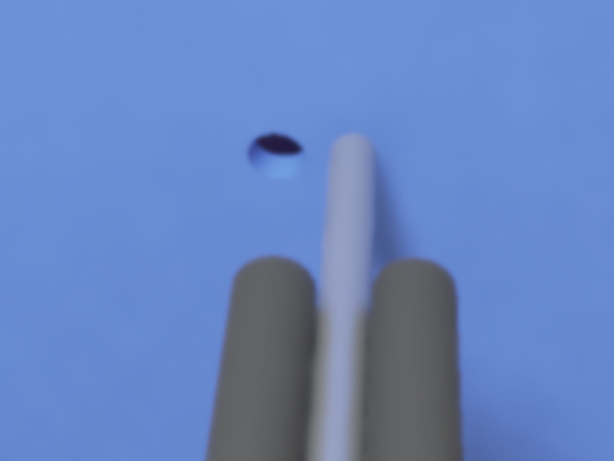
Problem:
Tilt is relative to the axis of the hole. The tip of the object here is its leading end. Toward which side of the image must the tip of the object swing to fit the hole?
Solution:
Right
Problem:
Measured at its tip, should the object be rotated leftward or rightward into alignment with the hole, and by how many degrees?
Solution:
Rightward, 4°
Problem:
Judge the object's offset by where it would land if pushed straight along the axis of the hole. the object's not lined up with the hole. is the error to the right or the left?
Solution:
to the right
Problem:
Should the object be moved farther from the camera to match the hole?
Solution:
Yes
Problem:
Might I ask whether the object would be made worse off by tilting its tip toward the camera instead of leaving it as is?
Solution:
No
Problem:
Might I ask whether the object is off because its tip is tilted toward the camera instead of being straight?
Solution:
No
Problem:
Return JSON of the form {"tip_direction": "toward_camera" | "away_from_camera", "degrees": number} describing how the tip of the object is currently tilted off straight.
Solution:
{"tip_direction": "away_from_camera", "degrees": 10}
